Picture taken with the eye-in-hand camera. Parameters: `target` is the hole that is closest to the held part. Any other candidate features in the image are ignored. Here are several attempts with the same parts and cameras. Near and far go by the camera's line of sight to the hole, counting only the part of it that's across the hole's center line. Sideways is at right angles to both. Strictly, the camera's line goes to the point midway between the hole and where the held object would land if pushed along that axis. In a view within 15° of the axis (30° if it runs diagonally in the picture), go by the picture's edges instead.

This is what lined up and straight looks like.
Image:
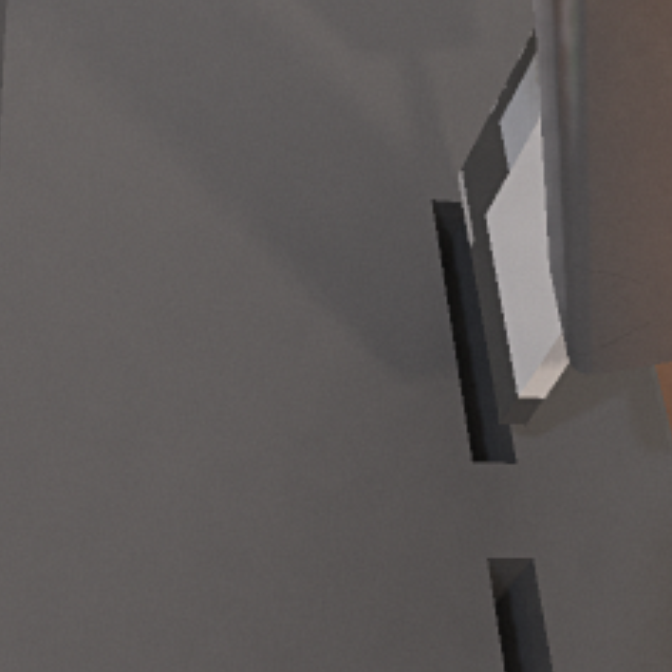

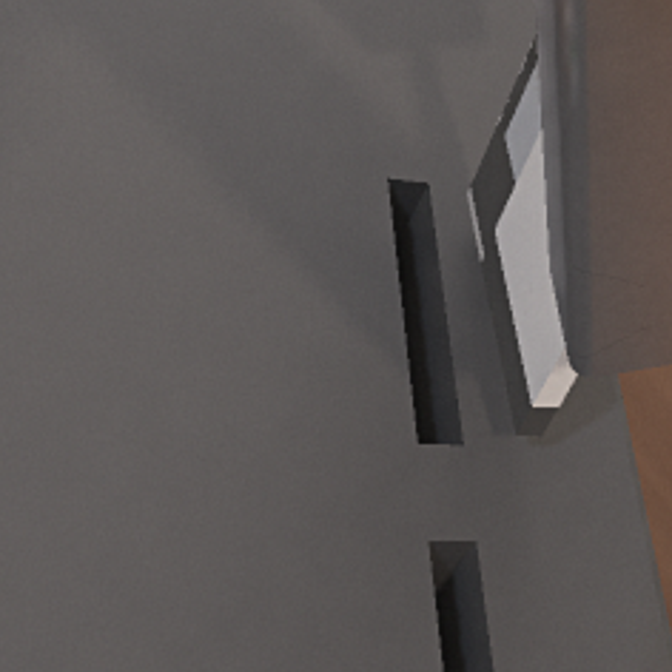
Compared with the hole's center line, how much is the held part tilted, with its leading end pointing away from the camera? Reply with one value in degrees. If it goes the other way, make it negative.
-1
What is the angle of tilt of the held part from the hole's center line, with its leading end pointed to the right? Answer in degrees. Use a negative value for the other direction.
3
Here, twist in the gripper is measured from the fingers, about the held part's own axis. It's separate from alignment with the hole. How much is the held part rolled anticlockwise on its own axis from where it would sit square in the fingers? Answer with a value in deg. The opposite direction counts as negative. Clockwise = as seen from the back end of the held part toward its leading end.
0
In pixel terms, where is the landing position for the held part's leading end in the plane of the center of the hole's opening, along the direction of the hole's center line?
(489, 330)
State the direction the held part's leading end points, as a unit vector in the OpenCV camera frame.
[-0.35, 0.66, 0.67]

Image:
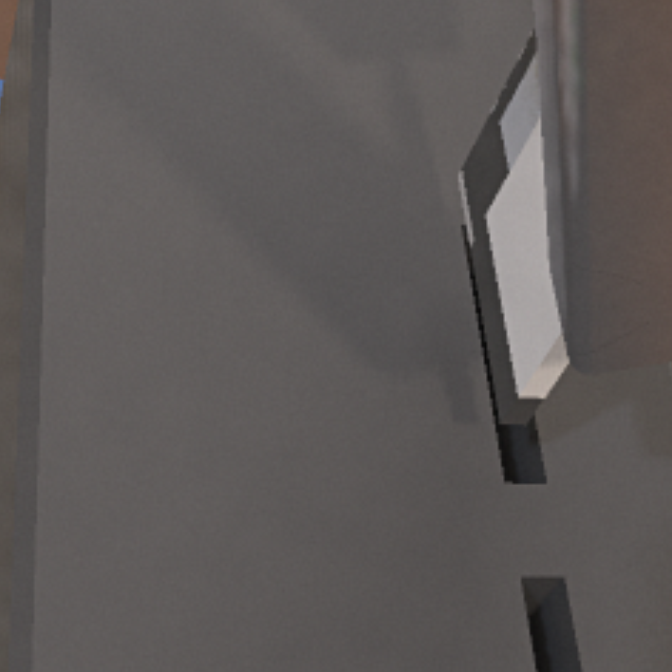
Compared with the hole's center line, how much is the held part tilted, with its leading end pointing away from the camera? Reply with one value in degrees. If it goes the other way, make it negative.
0
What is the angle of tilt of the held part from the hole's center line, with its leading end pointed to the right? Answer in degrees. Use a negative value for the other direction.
0
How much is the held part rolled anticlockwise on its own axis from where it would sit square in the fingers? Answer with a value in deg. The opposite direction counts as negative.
0
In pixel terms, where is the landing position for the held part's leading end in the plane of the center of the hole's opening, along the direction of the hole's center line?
(459, 346)
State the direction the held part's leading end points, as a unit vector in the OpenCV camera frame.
[-0.40, 0.61, 0.68]

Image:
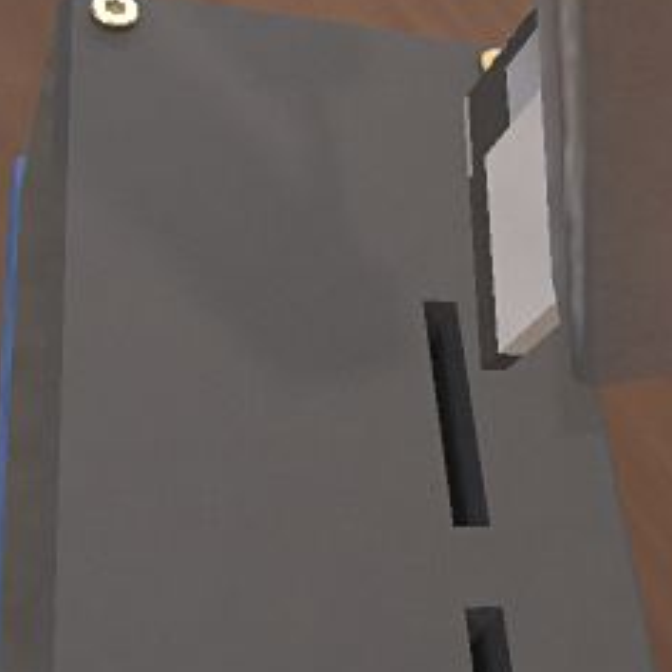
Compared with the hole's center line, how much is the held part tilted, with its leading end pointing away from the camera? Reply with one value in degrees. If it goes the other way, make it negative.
12
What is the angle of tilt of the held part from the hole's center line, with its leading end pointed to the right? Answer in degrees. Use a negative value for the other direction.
-7
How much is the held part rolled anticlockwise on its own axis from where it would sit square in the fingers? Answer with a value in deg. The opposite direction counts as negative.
0
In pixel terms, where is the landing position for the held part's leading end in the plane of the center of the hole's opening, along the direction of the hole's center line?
(377, 420)
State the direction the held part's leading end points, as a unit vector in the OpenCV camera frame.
[-0.43, 0.41, 0.81]

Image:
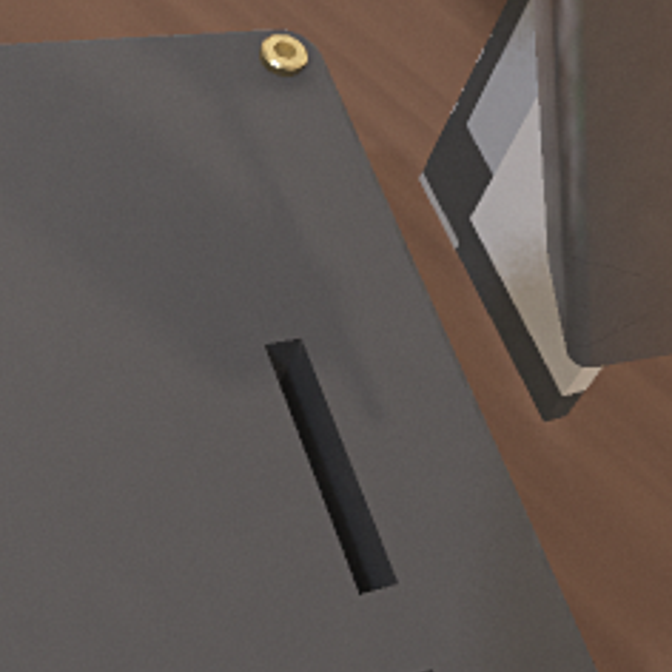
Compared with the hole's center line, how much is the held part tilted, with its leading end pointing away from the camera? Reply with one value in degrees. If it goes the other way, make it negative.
0
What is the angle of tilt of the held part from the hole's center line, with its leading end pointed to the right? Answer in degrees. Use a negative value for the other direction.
0
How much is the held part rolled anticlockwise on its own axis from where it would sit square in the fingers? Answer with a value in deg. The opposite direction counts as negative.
18
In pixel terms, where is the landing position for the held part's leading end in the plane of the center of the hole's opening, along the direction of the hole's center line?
(396, 451)
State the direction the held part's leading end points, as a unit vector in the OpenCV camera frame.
[-0.40, 0.61, 0.69]

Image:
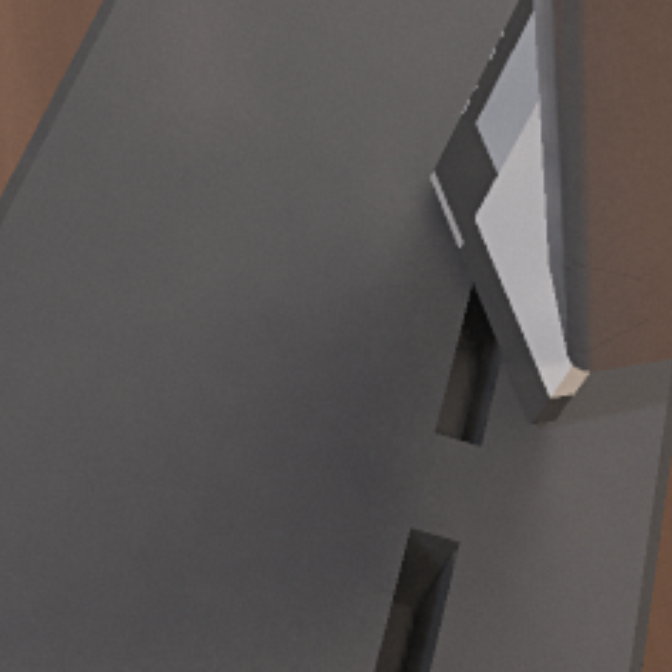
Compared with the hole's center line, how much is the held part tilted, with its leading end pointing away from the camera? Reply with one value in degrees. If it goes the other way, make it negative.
-5
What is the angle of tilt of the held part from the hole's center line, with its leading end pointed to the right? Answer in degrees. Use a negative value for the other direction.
-3
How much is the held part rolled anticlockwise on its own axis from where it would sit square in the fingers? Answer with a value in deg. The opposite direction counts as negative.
12
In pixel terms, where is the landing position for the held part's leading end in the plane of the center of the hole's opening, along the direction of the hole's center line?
(487, 298)
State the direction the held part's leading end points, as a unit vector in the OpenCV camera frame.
[-0.40, 0.61, 0.68]

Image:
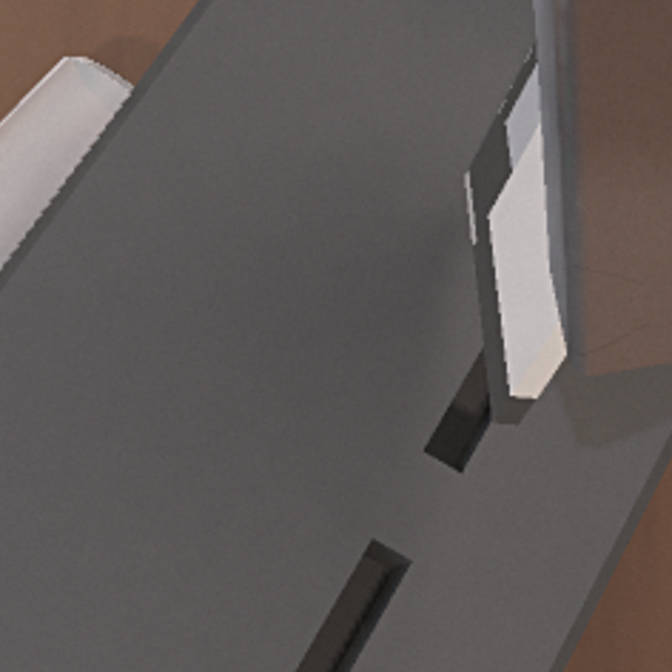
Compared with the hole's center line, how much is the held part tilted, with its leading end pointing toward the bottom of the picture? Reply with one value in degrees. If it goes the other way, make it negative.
22
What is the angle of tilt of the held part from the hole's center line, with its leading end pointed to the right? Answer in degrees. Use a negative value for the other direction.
-9
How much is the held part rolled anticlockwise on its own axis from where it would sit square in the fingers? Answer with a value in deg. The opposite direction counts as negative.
-3
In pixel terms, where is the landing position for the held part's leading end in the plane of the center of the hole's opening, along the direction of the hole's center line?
(474, 314)
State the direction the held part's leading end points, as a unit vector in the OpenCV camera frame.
[-0.40, 0.61, 0.68]

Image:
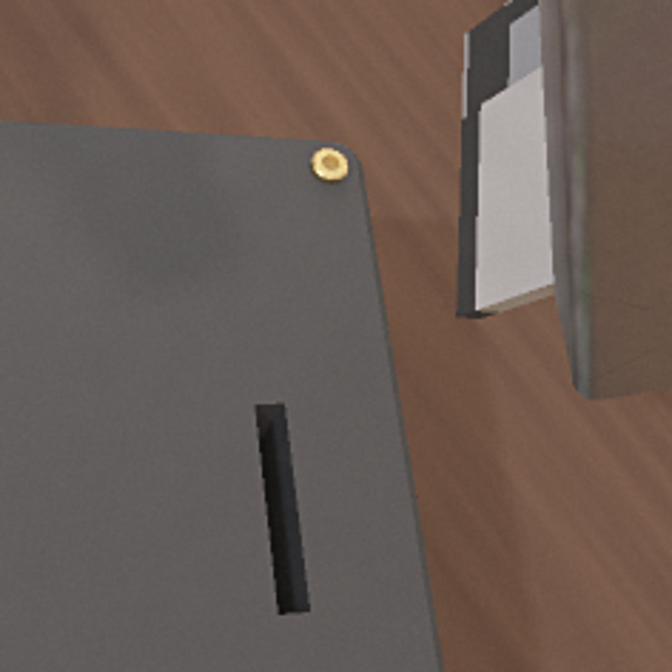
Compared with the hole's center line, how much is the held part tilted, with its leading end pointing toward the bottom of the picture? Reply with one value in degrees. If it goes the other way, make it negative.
-20
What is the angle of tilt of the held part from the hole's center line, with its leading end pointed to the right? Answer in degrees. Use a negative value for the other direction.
-5
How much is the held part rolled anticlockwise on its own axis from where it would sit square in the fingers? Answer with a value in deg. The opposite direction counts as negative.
0
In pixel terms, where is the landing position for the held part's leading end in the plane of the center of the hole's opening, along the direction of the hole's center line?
(263, 497)
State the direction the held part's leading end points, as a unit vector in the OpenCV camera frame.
[-0.48, 0.20, 0.86]
